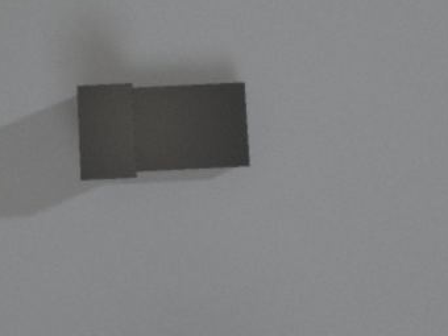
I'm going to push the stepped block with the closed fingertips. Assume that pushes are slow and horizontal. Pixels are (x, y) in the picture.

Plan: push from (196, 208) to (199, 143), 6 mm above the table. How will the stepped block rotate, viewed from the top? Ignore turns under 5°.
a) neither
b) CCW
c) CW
b
